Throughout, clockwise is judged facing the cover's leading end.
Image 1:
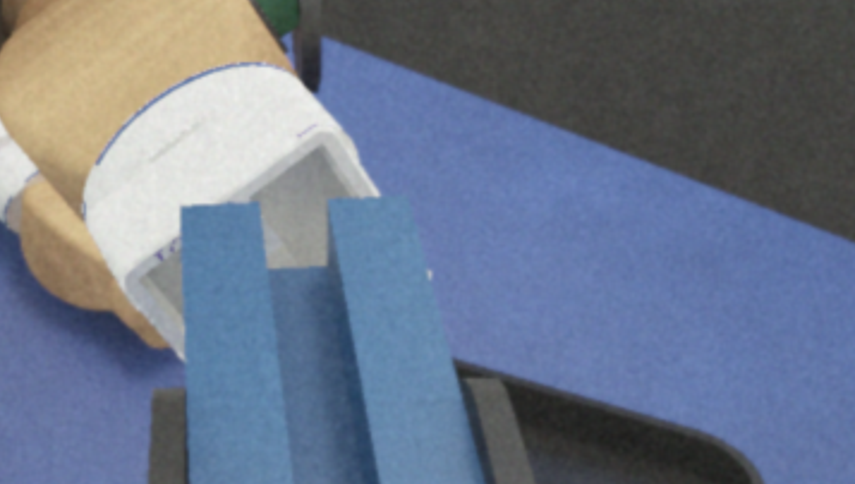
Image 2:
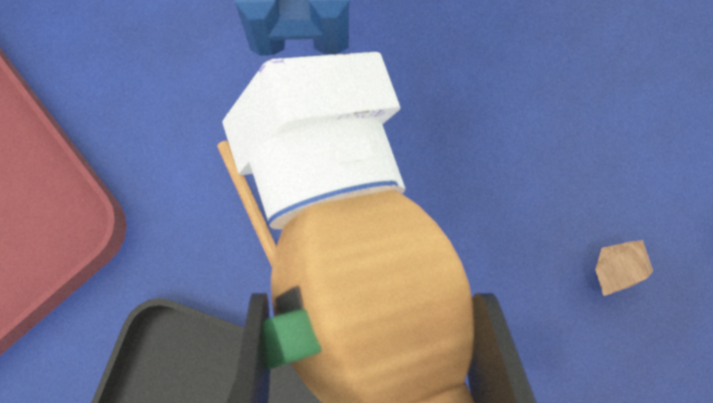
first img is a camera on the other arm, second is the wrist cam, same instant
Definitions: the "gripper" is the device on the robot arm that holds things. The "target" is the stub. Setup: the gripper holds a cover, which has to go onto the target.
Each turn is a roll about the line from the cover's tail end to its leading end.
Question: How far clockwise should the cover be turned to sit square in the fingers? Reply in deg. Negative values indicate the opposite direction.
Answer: 28
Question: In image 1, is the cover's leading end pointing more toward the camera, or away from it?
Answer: Toward
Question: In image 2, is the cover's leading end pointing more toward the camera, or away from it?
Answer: Away
